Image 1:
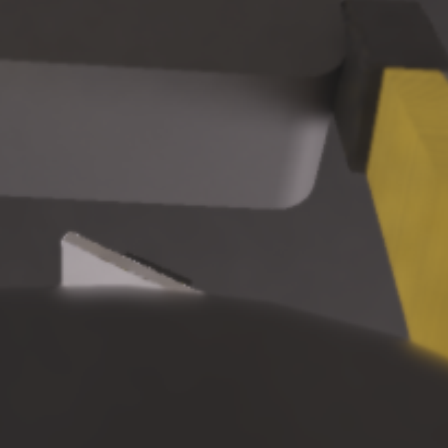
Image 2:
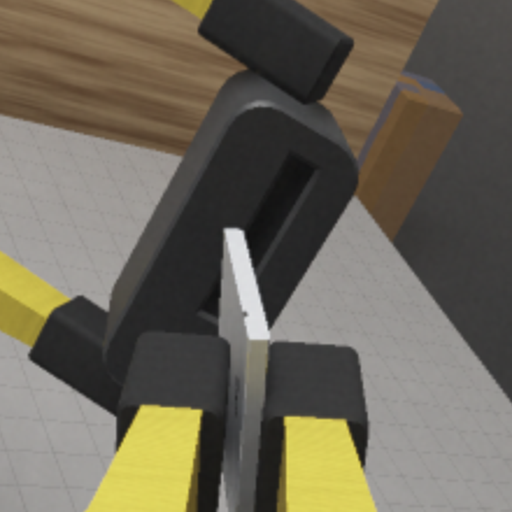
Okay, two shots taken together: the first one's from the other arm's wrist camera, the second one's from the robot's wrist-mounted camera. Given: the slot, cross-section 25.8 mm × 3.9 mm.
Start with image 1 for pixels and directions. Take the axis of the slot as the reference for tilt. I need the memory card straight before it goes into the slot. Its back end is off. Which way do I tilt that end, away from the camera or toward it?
Toward the camera.

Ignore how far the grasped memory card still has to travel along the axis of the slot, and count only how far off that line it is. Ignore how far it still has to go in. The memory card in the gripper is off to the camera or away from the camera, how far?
To the camera, 4 mm.

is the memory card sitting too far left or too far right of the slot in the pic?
too far left
